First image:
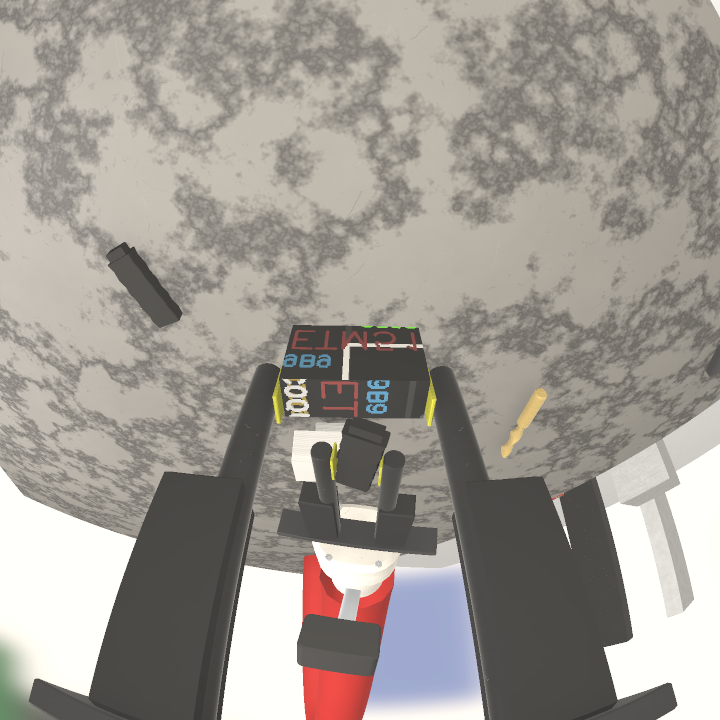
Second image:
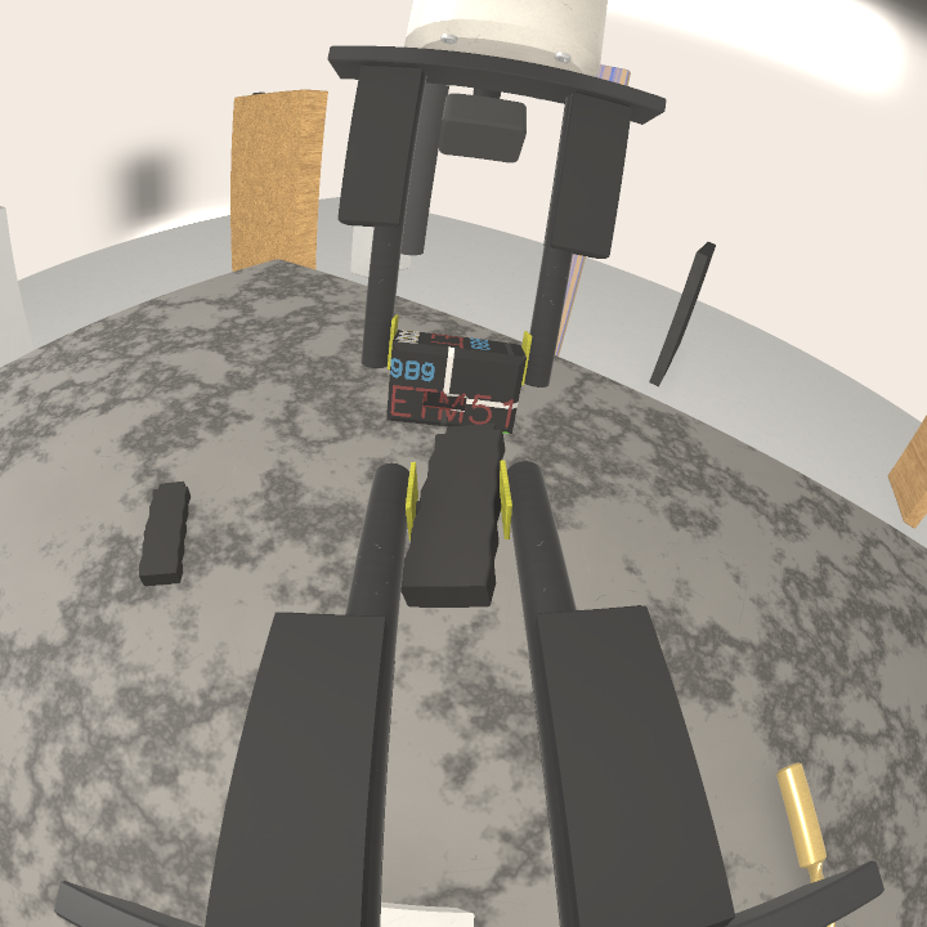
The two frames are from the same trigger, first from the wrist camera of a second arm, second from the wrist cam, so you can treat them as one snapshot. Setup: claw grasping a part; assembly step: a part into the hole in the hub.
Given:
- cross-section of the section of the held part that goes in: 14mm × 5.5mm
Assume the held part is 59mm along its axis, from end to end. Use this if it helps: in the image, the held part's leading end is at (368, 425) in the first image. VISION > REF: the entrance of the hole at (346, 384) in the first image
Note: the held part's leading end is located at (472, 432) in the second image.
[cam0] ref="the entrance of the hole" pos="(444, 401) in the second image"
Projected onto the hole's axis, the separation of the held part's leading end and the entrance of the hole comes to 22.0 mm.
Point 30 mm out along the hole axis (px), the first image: (347, 438)
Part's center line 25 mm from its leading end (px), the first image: (360, 453)
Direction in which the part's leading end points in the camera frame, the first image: [0.14, -0.65, -0.74]
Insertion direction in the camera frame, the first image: [0.03, -0.78, -0.62]
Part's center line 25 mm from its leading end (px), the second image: (462, 488)
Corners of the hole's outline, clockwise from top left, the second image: (424, 391), (467, 395), (464, 411), (422, 407)
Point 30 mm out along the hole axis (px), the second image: (442, 441)
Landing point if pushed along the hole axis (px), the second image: (469, 404)
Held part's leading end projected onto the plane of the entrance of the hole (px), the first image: (370, 385)
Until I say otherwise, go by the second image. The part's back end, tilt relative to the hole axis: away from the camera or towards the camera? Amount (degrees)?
9 deg away
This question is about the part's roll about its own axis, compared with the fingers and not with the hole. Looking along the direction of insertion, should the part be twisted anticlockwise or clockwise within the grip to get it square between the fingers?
clockwise
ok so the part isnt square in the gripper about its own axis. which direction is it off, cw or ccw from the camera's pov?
ccw
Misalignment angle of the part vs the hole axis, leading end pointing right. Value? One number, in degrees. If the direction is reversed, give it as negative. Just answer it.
+7
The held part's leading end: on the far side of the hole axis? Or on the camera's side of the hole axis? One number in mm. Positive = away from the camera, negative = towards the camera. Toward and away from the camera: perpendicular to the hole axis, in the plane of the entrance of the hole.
+1.1
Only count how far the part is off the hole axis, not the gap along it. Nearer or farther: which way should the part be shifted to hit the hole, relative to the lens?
Nearer
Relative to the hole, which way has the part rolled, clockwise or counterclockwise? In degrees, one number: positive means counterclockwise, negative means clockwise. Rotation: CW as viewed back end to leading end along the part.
+17
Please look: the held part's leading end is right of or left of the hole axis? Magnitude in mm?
8.4 mm right
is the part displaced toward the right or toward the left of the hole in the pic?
toward the right
